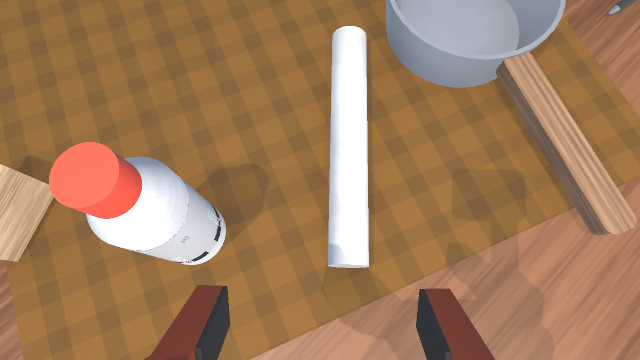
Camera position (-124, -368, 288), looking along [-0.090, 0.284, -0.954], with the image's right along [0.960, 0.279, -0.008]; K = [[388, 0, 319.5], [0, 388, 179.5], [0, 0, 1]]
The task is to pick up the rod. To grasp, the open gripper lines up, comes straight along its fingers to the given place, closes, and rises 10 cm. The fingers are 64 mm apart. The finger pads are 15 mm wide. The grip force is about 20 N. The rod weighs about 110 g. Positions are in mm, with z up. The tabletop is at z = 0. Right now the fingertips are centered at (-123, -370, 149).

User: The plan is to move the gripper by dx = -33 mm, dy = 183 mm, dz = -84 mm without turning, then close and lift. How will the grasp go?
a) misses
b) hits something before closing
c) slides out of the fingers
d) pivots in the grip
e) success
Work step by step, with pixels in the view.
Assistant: Open fingertips: (304, 22) and (397, 23)
Their height above the table: 65 mm
Way in: clear.
Between the pads: nothing. They close 40 mm short of it.
Answer: a
